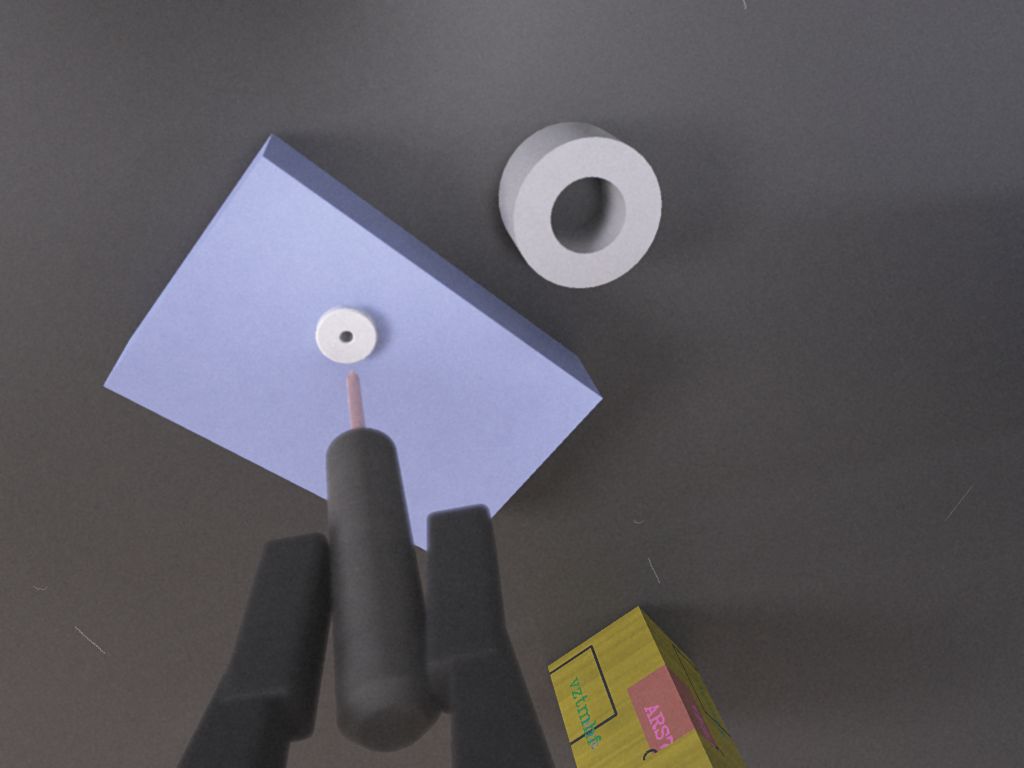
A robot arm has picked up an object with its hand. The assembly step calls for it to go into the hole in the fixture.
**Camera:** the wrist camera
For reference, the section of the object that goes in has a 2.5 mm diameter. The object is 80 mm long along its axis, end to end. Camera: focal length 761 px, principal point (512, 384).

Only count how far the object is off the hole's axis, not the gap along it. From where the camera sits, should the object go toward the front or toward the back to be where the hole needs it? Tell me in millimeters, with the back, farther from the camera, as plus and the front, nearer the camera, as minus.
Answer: +1 mm

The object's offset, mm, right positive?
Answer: 1 mm

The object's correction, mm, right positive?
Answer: -1 mm

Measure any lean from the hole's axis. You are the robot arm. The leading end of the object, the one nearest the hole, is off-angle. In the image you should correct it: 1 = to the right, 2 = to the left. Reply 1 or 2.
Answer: 1

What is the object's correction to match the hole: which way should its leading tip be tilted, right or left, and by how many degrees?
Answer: Right, 2 degrees

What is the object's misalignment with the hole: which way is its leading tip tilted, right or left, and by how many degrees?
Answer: Left, 2 degrees
